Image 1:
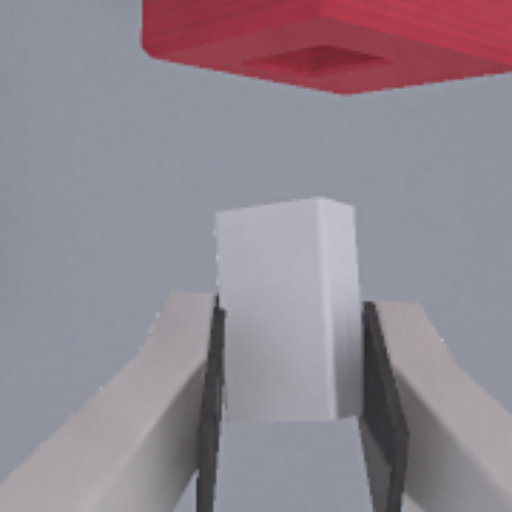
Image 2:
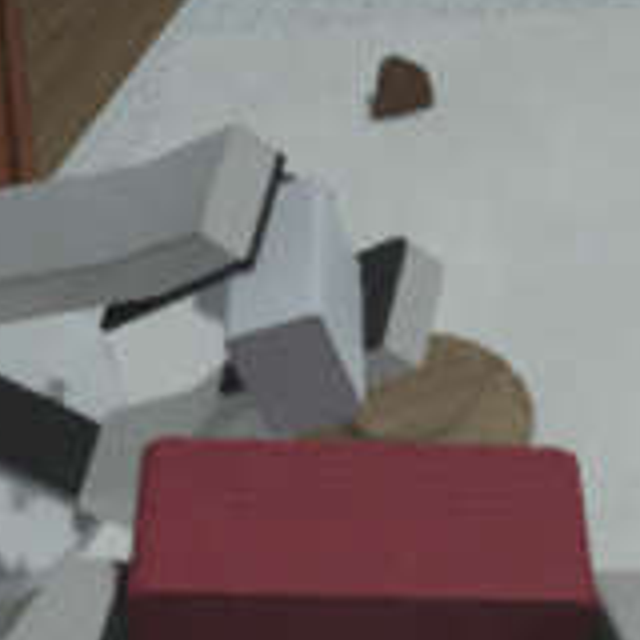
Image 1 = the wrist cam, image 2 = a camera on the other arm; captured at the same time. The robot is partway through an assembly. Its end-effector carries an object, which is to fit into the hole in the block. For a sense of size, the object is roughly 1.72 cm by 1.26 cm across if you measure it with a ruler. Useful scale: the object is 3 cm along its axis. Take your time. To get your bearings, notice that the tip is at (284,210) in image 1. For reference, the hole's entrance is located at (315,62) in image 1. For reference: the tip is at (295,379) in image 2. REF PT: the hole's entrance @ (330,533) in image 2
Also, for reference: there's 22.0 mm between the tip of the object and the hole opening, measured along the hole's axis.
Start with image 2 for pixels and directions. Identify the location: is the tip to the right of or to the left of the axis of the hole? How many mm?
left, 4.4 mm
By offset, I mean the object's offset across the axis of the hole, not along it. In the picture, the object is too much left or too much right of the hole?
Too much left
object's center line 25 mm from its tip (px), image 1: (295,383)
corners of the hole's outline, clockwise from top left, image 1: (239,63), (326,46), (394,62), (307,77)
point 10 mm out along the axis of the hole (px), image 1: (313,130)
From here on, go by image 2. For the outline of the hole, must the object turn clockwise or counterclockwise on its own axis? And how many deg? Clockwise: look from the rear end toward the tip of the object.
counterclockwise, 22°
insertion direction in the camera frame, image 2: [-0.01, 0.82, -0.57]
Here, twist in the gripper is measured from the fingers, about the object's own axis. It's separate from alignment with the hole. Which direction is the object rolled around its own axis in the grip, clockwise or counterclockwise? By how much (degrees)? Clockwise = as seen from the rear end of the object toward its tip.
counterclockwise, 29°
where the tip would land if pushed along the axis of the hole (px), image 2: (291,528)
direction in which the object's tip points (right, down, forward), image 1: [-0.06, -0.99, 0.11]
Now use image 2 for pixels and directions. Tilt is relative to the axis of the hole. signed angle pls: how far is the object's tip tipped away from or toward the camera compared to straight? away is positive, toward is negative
-9°
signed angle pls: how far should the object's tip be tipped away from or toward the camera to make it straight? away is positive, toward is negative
+9°
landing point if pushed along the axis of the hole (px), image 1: (290,58)
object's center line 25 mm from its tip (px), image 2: (298,258)
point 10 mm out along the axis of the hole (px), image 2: (330,462)
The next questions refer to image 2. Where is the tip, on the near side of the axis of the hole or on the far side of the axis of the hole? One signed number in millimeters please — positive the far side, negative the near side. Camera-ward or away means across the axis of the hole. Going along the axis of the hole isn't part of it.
-0.9
